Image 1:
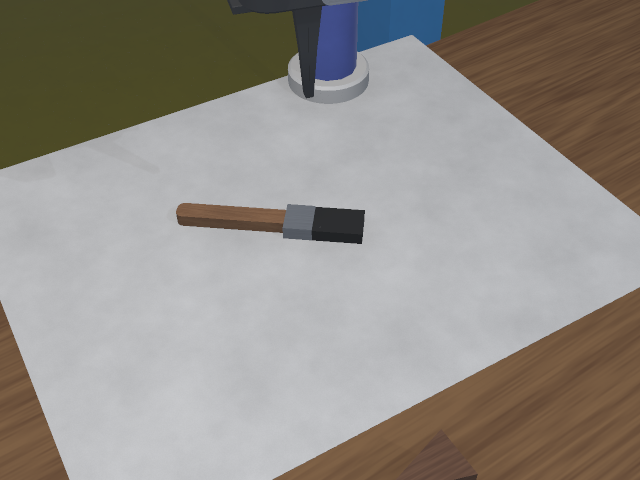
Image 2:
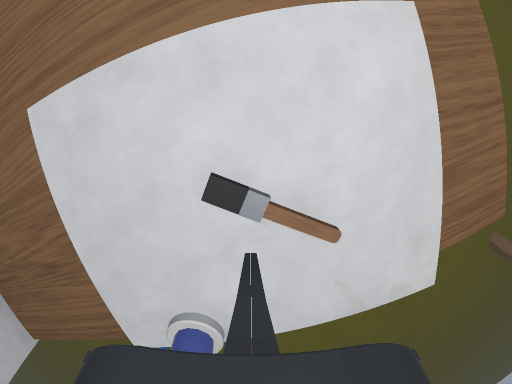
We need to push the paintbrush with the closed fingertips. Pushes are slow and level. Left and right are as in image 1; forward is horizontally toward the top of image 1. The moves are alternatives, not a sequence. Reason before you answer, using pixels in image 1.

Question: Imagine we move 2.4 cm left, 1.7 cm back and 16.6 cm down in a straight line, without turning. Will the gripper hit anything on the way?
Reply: Path of the gripper's tip: (308, 95) to (284, 264)
Height above the table: 16.0 cm to -0.6 cm
After 16.3 cm, a finger hits the table at (284, 256).
Answer: Yes

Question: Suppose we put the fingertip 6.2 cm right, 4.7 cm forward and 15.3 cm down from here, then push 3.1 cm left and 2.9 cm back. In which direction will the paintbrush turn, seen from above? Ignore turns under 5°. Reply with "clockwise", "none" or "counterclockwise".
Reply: Center of mass: (280, 220)
Path: (378, 202) to (345, 225)
Looking along the push, its line passes 4.6 cm left of the center of mass.
Pushing on the left turns it clockwise.
Answer: clockwise

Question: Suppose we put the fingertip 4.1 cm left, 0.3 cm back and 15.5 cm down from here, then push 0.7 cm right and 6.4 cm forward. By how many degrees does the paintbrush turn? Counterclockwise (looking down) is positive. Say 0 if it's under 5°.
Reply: Center of mass: (280, 220)
Path: (264, 244) to (275, 195)
Looking along the push, its line passes 1.0 cm left of the center of mass.
Pushing on the left turns it clockwise.
Answer: -33
